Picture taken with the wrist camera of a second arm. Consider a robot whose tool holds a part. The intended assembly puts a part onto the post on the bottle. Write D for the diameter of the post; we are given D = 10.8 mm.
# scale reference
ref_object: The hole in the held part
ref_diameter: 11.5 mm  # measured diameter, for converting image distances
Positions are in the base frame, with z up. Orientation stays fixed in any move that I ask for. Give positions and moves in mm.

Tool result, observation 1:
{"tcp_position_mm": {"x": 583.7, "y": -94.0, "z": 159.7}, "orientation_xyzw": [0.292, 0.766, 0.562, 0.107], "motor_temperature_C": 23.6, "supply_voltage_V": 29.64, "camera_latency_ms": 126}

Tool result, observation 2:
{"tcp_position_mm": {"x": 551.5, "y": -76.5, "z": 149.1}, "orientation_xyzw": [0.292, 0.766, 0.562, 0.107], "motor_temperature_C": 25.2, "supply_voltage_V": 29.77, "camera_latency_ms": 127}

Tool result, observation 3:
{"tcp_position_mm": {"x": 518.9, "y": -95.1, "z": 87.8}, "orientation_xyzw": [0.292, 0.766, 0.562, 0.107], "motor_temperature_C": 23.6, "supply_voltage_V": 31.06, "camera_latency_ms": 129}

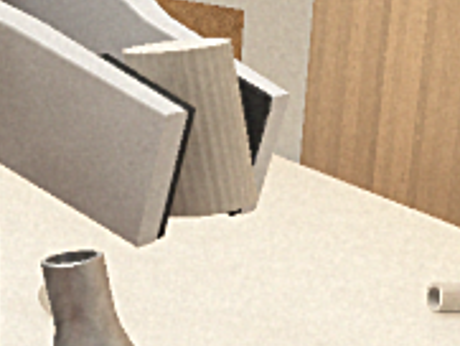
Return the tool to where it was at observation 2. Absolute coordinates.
{"x": 551.5, "y": -76.5, "z": 149.1}
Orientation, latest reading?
[0.292, 0.766, 0.562, 0.107]
